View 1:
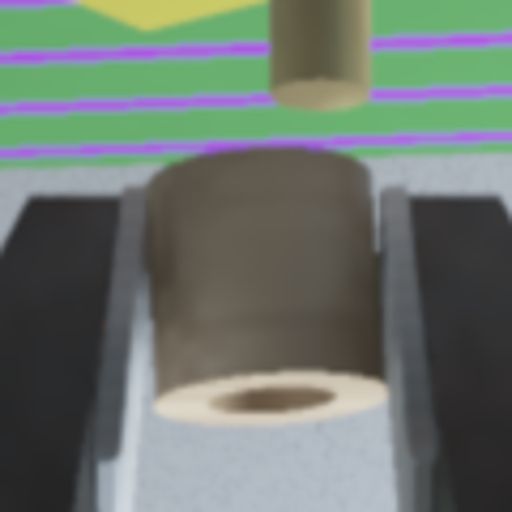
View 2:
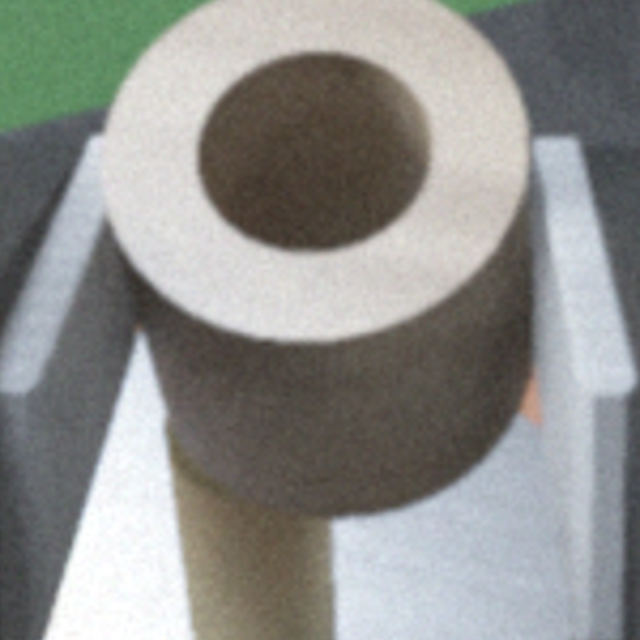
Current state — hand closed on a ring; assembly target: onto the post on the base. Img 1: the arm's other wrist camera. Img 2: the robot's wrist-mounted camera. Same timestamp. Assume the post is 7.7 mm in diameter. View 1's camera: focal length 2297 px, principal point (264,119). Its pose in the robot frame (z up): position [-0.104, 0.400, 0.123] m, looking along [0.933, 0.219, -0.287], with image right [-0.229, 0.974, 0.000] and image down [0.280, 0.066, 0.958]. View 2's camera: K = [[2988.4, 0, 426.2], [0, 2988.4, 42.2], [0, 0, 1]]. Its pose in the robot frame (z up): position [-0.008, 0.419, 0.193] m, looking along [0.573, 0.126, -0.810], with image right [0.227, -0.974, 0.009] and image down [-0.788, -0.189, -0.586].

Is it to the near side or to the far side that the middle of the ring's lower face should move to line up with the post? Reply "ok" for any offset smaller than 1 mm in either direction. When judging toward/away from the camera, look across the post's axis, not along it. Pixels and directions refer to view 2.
ok
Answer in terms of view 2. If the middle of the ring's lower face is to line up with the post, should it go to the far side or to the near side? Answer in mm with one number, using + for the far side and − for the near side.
-0.1
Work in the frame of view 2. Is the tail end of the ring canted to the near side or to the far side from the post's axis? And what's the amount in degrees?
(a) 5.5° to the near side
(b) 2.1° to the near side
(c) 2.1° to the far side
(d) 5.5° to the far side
b
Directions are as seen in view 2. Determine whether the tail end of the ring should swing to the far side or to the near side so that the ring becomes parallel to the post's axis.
far side
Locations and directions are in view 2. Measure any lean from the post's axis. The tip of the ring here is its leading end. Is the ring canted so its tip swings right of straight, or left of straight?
Right
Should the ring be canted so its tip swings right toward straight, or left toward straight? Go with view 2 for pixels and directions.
Left
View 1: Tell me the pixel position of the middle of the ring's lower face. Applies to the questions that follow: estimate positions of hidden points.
(258,180)
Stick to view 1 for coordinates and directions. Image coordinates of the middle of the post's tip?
(320,95)
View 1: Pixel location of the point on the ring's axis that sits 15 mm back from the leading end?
(270,378)
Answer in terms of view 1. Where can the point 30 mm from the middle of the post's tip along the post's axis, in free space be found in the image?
(323,499)
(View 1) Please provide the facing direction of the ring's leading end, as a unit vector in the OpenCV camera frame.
[-0.06, -0.94, 0.33]
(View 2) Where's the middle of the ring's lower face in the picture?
(345,346)
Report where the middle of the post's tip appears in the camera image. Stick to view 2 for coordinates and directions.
(246,424)
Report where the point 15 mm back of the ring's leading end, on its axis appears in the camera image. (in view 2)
(317,171)
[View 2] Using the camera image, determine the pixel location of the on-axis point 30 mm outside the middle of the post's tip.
(214,40)
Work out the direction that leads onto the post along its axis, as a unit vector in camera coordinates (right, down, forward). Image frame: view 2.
[-0.01, 0.59, 0.81]
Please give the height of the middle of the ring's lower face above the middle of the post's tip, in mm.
6.4 mm
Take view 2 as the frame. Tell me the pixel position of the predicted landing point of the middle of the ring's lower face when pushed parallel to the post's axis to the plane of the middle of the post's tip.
(347,417)
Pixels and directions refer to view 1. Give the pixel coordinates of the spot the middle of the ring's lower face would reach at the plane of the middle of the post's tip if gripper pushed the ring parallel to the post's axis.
(258,97)
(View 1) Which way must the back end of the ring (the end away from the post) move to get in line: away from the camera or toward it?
Away from the camera
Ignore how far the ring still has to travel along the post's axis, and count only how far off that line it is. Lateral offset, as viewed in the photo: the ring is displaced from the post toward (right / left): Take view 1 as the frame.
Left
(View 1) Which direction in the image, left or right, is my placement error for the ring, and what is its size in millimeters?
Left, 4.6 mm
